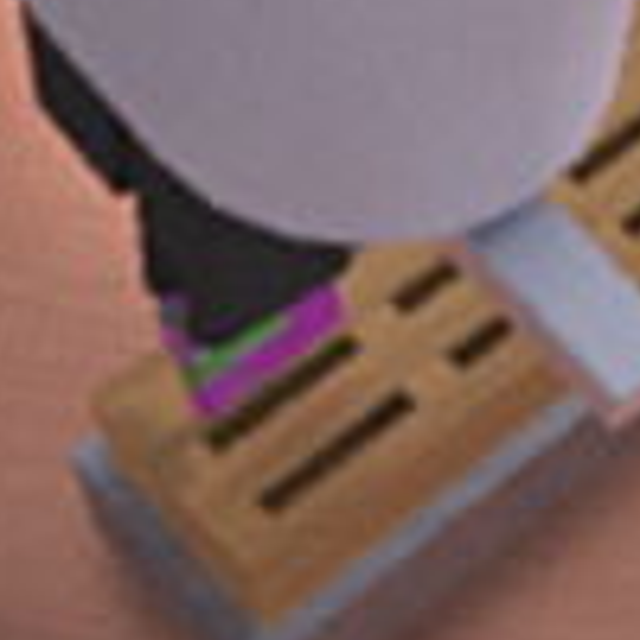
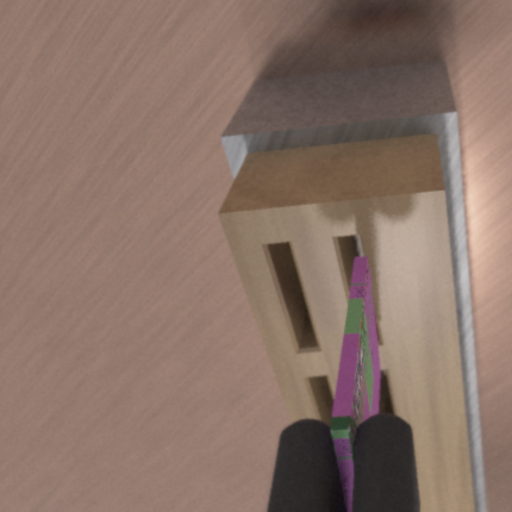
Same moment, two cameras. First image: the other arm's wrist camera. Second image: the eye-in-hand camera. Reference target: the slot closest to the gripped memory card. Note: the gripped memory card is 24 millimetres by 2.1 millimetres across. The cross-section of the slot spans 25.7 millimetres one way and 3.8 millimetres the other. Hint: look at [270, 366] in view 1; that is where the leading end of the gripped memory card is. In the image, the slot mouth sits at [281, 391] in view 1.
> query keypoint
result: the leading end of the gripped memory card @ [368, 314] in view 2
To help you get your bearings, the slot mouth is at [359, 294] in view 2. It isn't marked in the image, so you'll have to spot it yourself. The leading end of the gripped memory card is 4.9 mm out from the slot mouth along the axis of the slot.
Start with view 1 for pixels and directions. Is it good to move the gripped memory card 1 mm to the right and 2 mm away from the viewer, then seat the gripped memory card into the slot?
Not yet. That move goes the wrong way. Tilt the gripped memory card's tail end 4° to the right and 3° away from the viewer, pivoting on its leading end. Twist it 3° anticlockwise, as seen from its tail end. Shift the gripped memory card 1 mm to the right and 2 mm toward the viewer. Then guide it straight in.
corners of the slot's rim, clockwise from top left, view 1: [198, 436], [344, 330], [361, 347], [216, 455]
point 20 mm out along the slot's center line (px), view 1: [272, 322]
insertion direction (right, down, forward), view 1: [-0.03, 0.49, 0.87]
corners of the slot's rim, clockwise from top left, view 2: [336, 239], [359, 236], [380, 343], [360, 345]
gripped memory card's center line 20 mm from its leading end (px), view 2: [359, 413]
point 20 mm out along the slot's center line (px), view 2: [351, 392]
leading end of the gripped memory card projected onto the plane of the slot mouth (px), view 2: [369, 293]
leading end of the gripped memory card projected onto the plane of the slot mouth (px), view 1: [272, 383]
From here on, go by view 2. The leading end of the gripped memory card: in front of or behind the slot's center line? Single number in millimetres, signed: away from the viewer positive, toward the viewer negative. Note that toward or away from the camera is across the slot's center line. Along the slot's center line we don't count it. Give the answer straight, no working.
0
